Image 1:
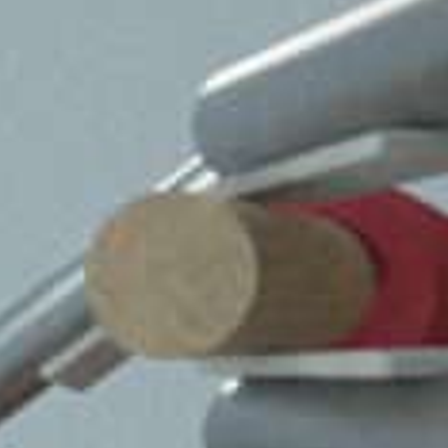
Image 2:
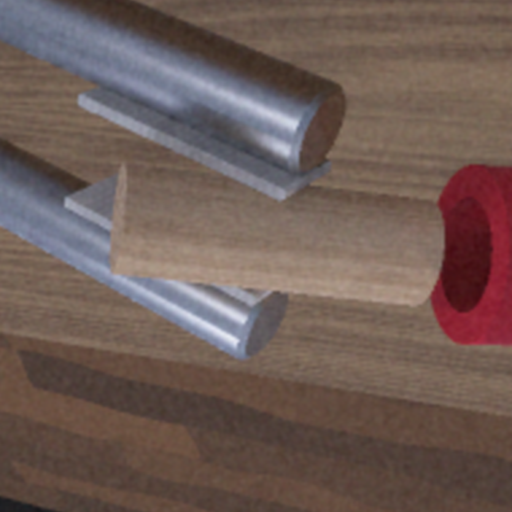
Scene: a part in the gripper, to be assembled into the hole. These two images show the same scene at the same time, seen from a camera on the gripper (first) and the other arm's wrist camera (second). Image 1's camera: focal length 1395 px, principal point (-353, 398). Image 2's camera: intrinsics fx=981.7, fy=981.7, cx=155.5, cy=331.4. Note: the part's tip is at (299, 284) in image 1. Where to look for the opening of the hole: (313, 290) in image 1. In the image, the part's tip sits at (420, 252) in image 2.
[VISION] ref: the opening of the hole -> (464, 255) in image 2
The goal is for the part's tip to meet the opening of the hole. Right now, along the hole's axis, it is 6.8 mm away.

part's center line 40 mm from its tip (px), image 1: (186, 276)
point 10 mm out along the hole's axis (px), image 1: (287, 282)
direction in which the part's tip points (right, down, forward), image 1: [0.63, -0.04, 0.77]
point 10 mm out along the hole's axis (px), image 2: (400, 253)
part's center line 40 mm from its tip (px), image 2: (156, 223)
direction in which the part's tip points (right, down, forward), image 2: [0.98, 0.09, 0.16]
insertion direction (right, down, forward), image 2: [0.99, 0.01, 0.15]
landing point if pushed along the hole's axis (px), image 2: (463, 254)
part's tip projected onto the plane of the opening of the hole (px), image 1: (316, 289)

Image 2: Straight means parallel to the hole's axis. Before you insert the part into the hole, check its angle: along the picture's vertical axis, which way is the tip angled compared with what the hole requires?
Down

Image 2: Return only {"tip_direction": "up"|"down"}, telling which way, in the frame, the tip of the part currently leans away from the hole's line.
{"tip_direction": "down"}
